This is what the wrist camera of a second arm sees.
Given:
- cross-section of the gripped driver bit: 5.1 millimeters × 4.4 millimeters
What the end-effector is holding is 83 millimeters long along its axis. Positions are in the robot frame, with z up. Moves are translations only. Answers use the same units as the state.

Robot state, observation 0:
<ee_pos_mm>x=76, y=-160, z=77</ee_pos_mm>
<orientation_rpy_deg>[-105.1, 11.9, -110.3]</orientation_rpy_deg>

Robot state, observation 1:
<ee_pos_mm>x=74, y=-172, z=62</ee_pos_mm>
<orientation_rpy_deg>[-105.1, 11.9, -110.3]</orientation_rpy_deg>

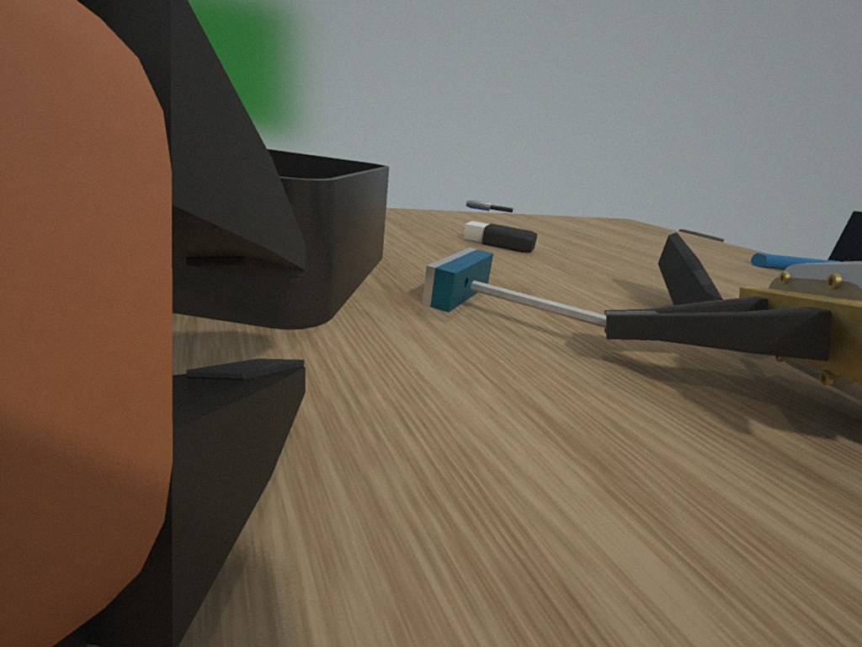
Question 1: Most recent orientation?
[-105.1, 11.9, -110.3]

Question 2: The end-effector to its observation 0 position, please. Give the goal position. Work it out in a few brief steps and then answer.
Now at x=74, y=-172, z=62
Move by x=2, y=12, z=15
x: 74 + 2 = 76
y: -172 + 12 = -160
z: 62 + 15 = 77
Answer: x=76, y=-160, z=77

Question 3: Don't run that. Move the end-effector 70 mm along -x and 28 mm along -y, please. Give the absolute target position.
x=4, y=-200, z=62
